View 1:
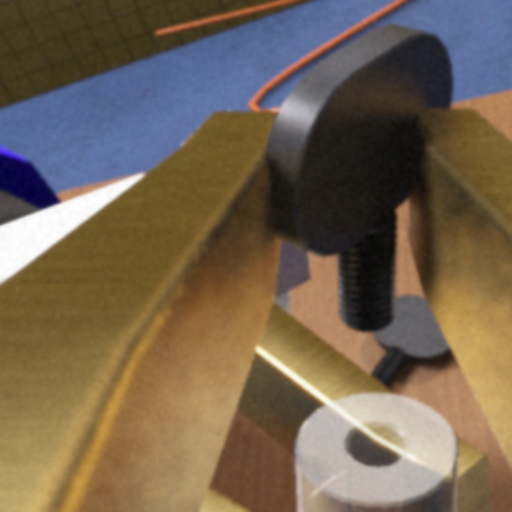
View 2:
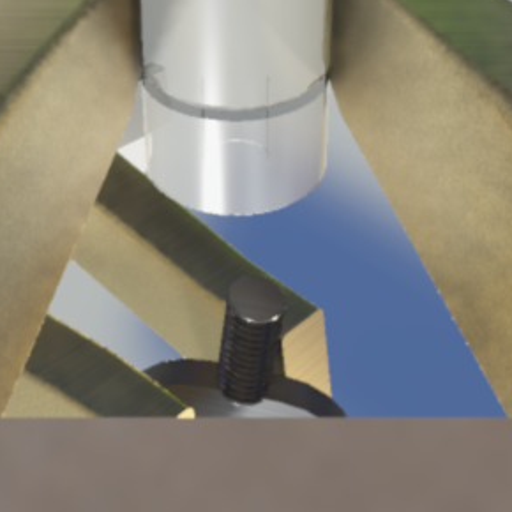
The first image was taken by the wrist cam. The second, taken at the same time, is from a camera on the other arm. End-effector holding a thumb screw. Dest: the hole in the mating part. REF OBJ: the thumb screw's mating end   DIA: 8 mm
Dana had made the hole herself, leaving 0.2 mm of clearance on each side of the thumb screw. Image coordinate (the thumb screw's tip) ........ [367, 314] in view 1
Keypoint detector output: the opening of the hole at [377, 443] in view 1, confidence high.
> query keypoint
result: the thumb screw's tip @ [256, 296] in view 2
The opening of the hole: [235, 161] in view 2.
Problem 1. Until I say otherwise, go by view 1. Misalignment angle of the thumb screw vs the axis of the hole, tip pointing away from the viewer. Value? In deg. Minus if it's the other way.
8
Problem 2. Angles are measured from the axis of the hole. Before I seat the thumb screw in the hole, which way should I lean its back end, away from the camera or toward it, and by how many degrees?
Away from the camera, by 8 degrees.
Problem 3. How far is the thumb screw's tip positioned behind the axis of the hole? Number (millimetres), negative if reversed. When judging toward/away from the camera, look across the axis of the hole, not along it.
4.9
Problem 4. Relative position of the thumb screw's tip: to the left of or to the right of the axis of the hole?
left
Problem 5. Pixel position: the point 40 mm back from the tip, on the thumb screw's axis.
[366, 50]
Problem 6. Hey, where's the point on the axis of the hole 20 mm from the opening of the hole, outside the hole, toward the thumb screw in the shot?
[377, 324]
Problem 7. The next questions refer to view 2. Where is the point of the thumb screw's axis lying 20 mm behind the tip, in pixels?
[241, 396]
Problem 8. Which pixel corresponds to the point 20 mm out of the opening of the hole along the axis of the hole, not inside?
[236, 284]
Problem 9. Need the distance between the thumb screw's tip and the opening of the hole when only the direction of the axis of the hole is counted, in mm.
18.2 mm
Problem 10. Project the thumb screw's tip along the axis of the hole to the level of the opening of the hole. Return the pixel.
[257, 181]
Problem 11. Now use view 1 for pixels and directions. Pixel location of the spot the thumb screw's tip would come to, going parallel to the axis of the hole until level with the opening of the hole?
[367, 420]
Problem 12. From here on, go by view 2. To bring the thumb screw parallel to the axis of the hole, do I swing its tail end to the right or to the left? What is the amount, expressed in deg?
right, 6°
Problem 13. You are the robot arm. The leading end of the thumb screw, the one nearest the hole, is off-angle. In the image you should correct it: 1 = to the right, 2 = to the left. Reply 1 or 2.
2
